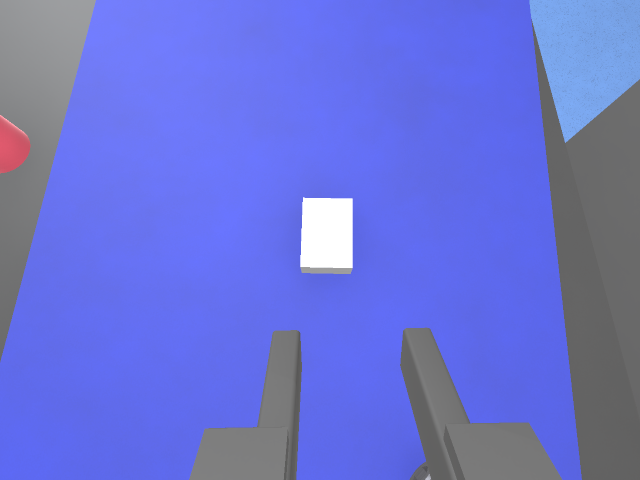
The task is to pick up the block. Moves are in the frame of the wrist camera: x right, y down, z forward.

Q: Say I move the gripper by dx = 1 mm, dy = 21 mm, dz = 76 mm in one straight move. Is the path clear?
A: No.

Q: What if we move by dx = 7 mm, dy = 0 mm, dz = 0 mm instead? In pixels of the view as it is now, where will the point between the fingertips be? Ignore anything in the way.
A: (371, 349)

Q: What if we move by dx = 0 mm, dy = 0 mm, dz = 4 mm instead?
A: (350, 346)

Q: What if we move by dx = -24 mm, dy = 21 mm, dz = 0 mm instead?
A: (283, 409)

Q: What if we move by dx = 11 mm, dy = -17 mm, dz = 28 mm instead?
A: (371, 290)

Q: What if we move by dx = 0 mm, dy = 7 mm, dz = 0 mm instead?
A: (351, 370)

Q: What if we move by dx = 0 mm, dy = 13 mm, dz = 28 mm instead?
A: (346, 362)

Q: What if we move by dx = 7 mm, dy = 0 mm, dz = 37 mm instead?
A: (360, 326)

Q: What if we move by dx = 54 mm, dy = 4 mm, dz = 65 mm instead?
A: (445, 322)
